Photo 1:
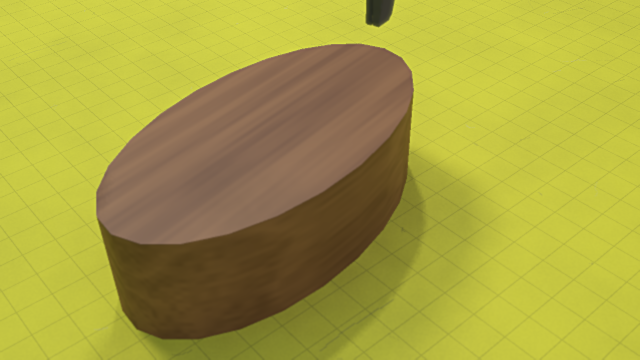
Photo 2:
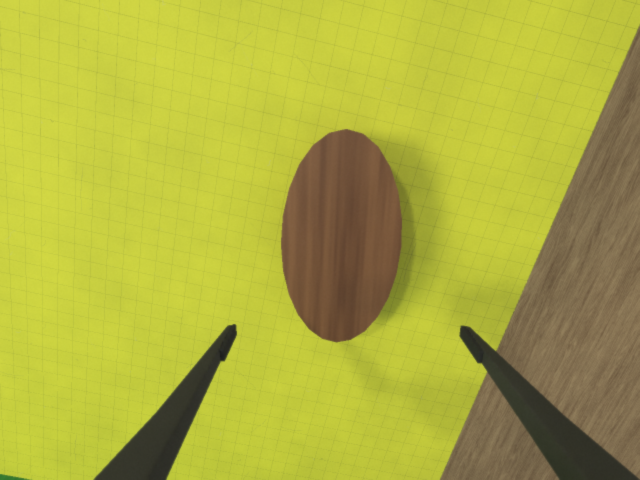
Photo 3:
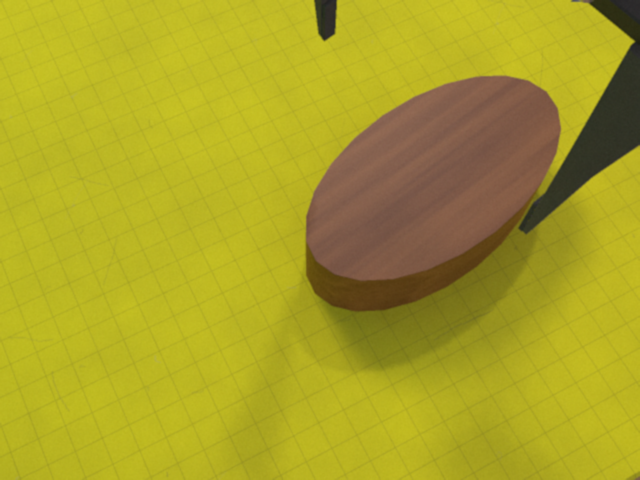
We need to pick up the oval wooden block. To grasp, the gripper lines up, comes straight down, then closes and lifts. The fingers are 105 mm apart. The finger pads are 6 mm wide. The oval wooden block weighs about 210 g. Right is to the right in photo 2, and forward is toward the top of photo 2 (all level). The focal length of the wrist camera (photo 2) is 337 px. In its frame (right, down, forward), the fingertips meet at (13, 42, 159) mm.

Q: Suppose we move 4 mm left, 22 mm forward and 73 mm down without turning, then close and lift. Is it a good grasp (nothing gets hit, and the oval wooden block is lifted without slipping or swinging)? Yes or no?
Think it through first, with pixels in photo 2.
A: Open fingertips: (256, 240) and (415, 241)
Their height above the table: 32 mm
Way in: clear.
The fingers overlap it by 10 mm from their tips.
Width at the pads: 75 mm
Once gripped, the pads press on it head-on.
Weight: about 210 g
Center of mass: (339, 236), 3 mm horizontally from the middle of where it's gripped
The pads can hold that.
Answer: Yes

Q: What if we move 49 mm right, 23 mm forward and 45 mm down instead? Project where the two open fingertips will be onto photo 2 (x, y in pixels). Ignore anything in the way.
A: (336, 253) and (519, 253)

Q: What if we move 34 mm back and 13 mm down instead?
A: (247, 371) and (443, 372)
